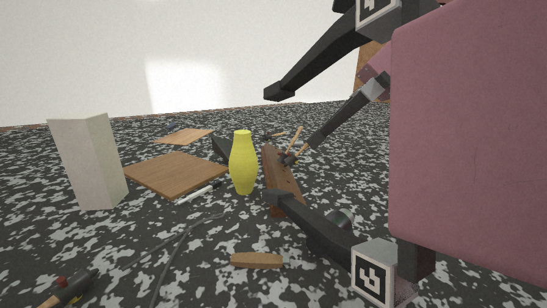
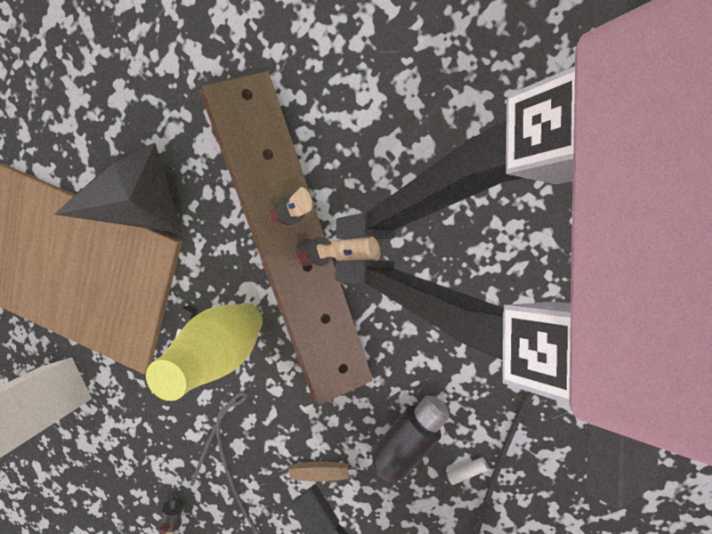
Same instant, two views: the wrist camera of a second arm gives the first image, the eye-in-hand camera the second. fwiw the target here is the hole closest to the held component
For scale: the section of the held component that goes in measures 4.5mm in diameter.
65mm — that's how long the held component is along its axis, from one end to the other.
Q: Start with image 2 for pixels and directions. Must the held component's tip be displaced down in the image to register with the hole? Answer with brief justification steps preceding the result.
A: Tip at (302, 252), hole at (307, 266)
Gap along the axis ≈ 2.8 mm
Pushed straight in, it lands at (301, 252)
Its miss has a component of 14.4 px up in the image
Scale that way ≈ 1.94 px/mm
Offset = 14.4 / 1.94 = 7.4 mm
So: yes
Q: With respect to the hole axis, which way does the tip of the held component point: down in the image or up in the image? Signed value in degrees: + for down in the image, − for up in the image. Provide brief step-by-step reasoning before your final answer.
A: Tip at (302, 252)
50 mm back along its center line: (353, 249)
If it were straight, that would be at (320, 255)
The difference has a component of 5.8 px up in the image
At about 2.58 px/mm, that's 5.8 / 2.58 = 2.2 mm
Its rear end leans asin(2.2 / 50) = 3° that way, so its tip points down in the image
So: 3
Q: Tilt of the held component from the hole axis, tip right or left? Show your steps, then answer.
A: Tip at (302, 252)
50 mm back along its center line: (353, 249)
If it were straight, that would be at (320, 255)
The difference has a component of 34.3 px right
At about 2.52 px/mm, that's 34.3 / 2.52 = 13.6 mm
Its rear end leans asin(13.6 / 50) = 16° that way, so its tip points left
So: left
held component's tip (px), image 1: (284, 166)
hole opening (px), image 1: (284, 170)
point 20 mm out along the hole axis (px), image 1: (292, 158)
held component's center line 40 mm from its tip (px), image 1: (306, 145)
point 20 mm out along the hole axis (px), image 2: (313, 269)
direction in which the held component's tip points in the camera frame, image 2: [-0.52, -0.01, 0.85]
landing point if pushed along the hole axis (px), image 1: (283, 168)
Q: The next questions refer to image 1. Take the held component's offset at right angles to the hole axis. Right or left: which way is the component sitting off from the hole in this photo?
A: left
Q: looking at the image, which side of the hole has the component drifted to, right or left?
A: left
